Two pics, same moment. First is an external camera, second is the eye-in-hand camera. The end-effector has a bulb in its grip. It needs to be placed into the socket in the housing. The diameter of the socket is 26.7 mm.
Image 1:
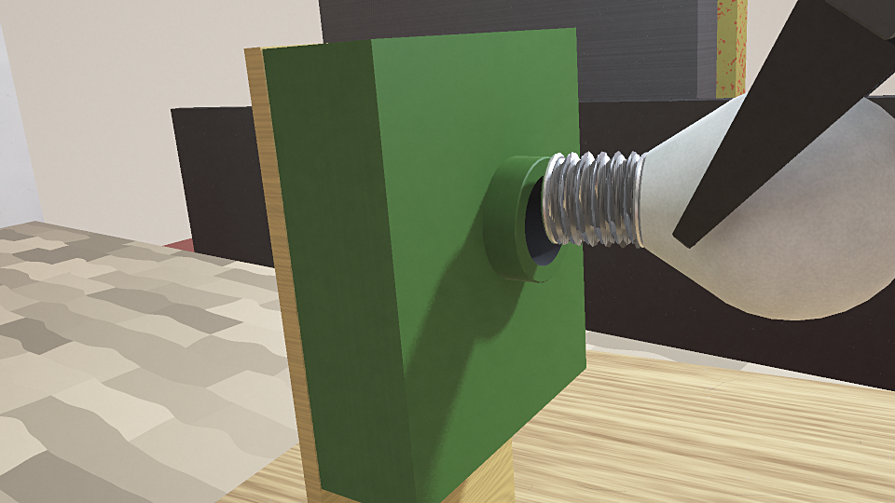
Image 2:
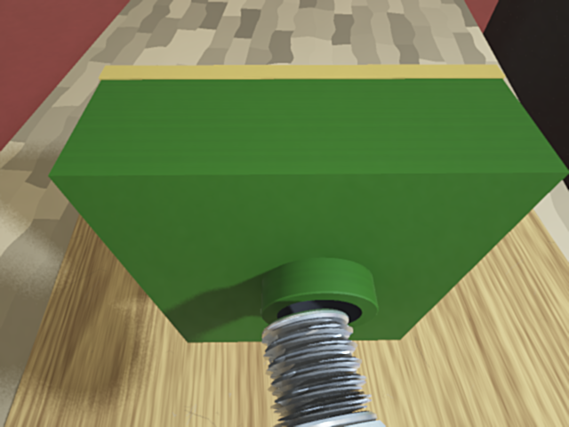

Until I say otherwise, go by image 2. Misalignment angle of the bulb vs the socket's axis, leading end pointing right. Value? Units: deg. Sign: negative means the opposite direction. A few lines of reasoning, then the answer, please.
Leading end at (304, 325)
20 mm back along its center line: (321, 404)
If it were straight, that would be at (308, 405)
The difference has a component of 12.8 px right
At about 4.0 px/mm, that's 12.8 / 4.0 = 3.2 mm
Its back end leans asin(3.2 / 20) = 9° that way, so its leading end points left
Answer: -9

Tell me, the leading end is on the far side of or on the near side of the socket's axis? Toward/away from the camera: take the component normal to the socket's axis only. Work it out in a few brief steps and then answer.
Image 2: leading end at (304, 325), socket at (319, 315)
Image 1: leading end at (554, 198), socket at (546, 220)
Let g be the gap along the axis, d the offset away from image 2's camera, and s the offset to the right in image 2
s ≈ -4.5 mm
In image 2 it looks 2.3 mm out along the axis: 0.95 g + 0.32 d + 0.01 s = 2.3
In image 1 it looks -6.1 mm across the axis (down is positive): 0.94 d - 0.34 s = -6.1
Solving: g = 5.2 mm, d = -8.1 mm
Answer: near side

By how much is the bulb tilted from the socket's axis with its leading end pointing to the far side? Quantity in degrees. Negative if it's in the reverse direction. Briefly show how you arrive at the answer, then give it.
If it were straight, the bulb would be seen about 72° from end-on
It's seen about 73° from end-on
Its back end leans 73 - 72 = 1° to the far side, so its leading end points to the near side
Answer: -1

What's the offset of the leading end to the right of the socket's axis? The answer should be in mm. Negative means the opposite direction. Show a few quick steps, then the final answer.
Leading end at (304, 325), socket at (319, 315)
Gap along the axis ≈ 5.3 mm
Pushed straight in, it lands at (303, 307)
Its miss has a component of 14.9 px left
Scale that way ≈ 3.29 px/mm
Offset = 14.9 / 3.29 = 4.5 mm
Answer: -4.5

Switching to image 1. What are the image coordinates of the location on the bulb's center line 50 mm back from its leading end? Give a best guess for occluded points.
(747, 201)

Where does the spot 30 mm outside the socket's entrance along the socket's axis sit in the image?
(647, 227)

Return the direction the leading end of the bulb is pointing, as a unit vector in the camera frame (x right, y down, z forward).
[-0.91, -0.04, 0.42]

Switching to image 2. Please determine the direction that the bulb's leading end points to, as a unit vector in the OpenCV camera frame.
[-0.17, -0.79, 0.58]

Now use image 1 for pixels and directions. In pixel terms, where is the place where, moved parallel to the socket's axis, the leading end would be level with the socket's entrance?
(537, 197)

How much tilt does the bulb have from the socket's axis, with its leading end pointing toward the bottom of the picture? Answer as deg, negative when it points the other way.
2

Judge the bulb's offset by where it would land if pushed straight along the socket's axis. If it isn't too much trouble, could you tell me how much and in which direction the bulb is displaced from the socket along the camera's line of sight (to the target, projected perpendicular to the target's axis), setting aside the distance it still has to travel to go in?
6.9 mm toward the camera

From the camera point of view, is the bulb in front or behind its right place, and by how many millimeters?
In front, 6.9 mm
